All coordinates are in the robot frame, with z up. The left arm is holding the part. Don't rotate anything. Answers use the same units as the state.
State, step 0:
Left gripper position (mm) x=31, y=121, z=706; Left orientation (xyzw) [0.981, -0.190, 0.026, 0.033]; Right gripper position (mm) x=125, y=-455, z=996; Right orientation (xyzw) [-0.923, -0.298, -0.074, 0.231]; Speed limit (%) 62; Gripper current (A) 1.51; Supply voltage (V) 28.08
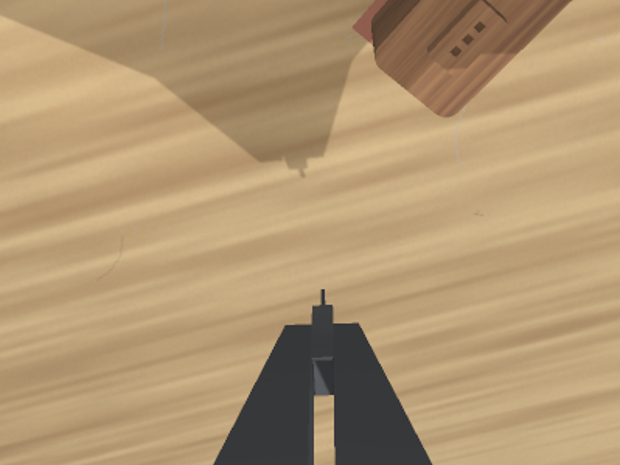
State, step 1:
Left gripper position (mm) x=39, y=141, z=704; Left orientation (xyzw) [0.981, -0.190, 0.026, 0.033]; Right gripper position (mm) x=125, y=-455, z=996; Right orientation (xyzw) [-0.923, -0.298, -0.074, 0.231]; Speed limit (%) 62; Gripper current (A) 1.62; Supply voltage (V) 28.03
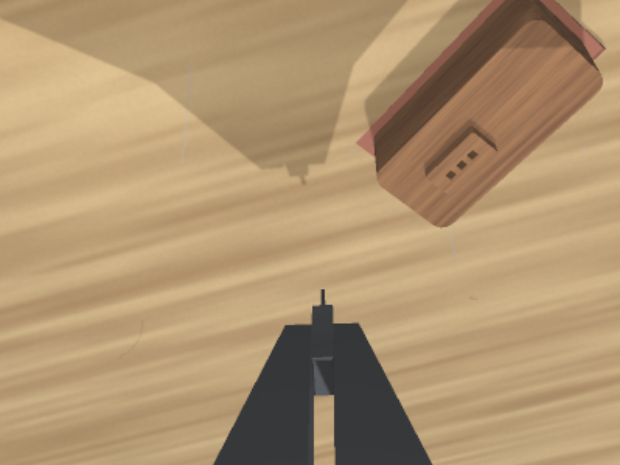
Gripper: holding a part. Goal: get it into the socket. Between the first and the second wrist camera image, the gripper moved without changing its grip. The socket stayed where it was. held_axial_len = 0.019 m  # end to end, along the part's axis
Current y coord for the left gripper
141 mm

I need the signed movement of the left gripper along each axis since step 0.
x=8, y=20, z=-2

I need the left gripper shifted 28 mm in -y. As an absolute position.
x=39, y=113, z=704
